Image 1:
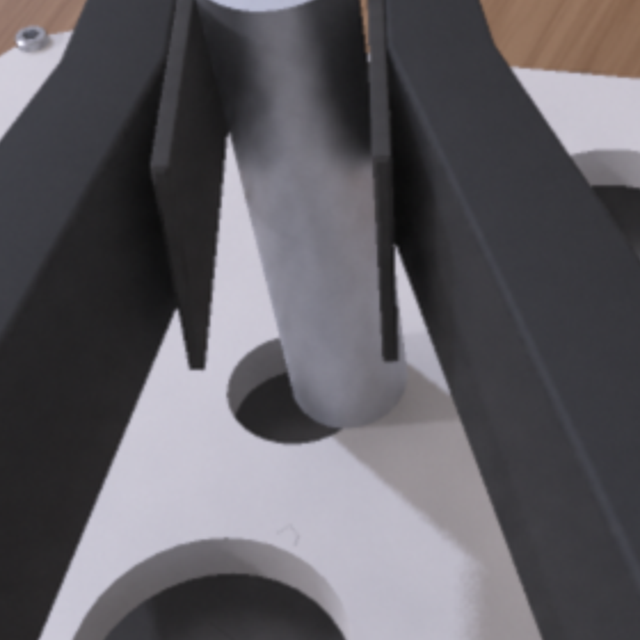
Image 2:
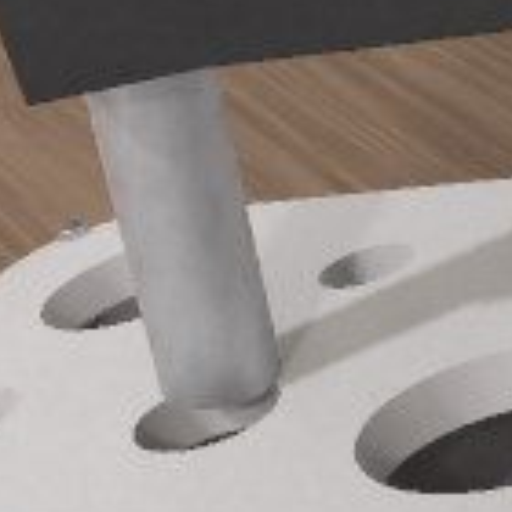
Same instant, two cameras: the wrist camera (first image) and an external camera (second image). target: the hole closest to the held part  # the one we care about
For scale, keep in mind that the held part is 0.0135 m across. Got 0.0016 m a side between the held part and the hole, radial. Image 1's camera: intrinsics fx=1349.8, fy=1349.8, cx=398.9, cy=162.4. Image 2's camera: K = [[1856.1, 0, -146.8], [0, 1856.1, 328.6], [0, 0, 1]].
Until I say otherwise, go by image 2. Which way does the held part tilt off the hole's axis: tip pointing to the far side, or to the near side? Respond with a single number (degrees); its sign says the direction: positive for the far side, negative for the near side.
+7

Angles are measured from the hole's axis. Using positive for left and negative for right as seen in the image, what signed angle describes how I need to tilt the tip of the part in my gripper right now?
-6°

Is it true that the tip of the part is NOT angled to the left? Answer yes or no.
no

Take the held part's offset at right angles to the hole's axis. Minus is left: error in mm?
2.9 mm

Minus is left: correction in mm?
-2.9 mm

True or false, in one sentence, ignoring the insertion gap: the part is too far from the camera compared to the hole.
True, it is too far from the camera.
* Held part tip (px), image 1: (349, 377)
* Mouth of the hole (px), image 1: (298, 386)
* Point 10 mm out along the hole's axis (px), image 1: (291, 328)
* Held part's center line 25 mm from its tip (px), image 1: (325, 245)
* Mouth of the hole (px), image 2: (205, 413)
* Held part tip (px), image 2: (220, 377)
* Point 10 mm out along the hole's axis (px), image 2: (175, 332)
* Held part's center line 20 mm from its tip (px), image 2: (182, 216)
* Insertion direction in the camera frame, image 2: [0.38, 0.88, 0.29]
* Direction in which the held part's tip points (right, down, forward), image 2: [0.29, 0.86, 0.41]
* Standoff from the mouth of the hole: 1.2 mm
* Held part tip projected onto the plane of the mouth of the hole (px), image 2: (224, 386)
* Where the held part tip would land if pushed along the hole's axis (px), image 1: (350, 383)

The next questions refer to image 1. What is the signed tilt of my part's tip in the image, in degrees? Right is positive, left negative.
4°
